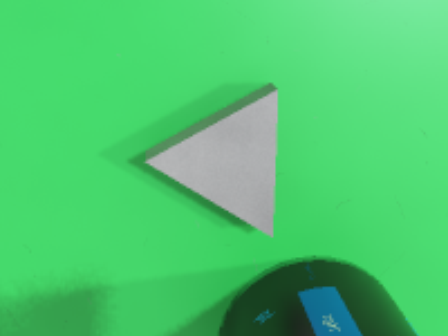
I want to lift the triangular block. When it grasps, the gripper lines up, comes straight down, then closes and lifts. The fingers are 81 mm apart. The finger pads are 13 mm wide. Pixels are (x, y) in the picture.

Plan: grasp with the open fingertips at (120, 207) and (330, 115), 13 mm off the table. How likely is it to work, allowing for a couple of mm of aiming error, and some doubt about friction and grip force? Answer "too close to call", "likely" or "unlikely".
too close to call
